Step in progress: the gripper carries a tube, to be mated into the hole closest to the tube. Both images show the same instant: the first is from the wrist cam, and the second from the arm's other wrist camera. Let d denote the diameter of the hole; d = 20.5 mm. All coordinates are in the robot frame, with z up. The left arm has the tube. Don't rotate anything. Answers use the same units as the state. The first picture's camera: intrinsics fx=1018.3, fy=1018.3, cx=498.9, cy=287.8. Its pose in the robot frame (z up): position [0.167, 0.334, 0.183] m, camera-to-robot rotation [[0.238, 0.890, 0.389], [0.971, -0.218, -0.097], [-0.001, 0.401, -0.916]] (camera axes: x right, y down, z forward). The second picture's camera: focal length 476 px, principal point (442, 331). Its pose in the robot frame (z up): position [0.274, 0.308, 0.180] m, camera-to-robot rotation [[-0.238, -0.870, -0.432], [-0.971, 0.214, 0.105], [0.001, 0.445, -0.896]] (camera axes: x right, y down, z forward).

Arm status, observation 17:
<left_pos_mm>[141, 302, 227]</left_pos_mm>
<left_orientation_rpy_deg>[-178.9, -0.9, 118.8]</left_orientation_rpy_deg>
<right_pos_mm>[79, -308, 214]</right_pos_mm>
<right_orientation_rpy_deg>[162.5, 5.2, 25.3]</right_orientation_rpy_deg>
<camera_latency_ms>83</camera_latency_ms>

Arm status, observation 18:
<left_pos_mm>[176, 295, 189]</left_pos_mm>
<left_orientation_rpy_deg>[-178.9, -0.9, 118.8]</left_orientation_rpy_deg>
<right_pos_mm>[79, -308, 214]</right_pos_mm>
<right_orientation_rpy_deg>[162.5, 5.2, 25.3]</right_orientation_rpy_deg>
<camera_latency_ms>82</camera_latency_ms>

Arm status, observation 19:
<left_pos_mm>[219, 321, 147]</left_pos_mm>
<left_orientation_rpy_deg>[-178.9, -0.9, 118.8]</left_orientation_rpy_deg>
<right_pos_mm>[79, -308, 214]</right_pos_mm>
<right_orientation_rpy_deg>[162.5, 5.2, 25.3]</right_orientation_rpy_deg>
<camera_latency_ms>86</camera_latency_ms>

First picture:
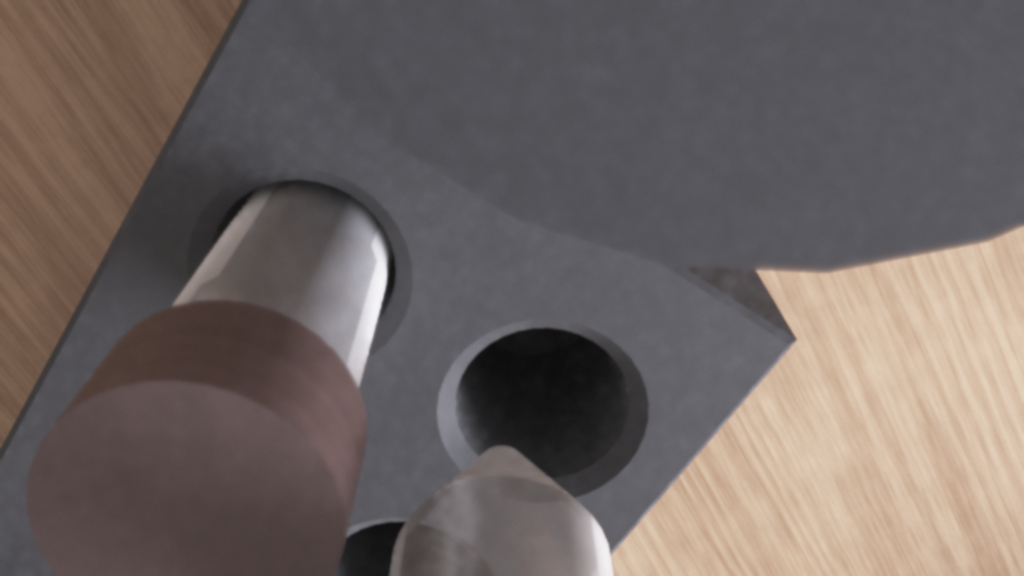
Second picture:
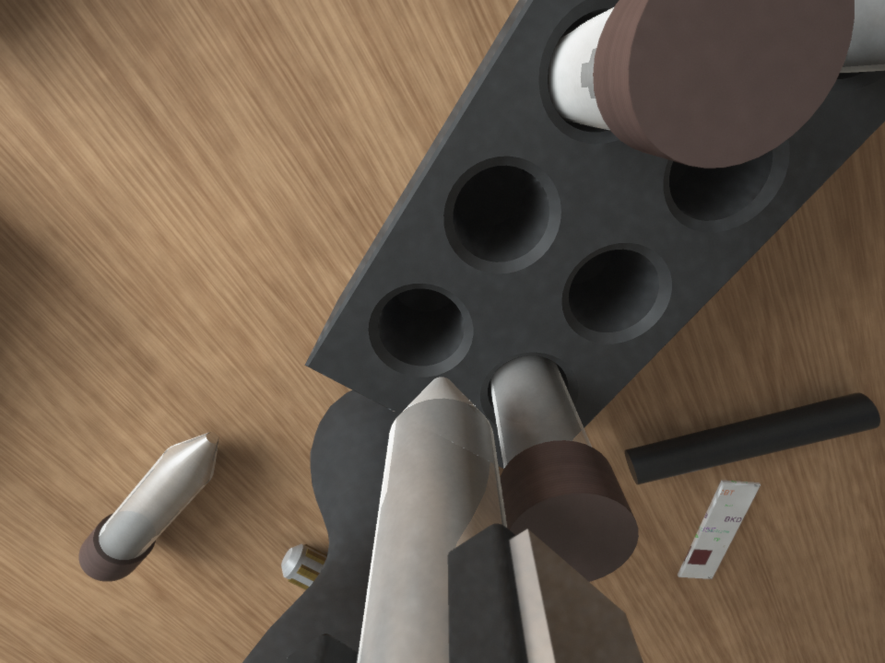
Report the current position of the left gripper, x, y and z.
[219, 321, 147]
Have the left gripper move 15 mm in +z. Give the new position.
[219, 321, 162]
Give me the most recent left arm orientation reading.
[-178.9, -0.9, 118.8]
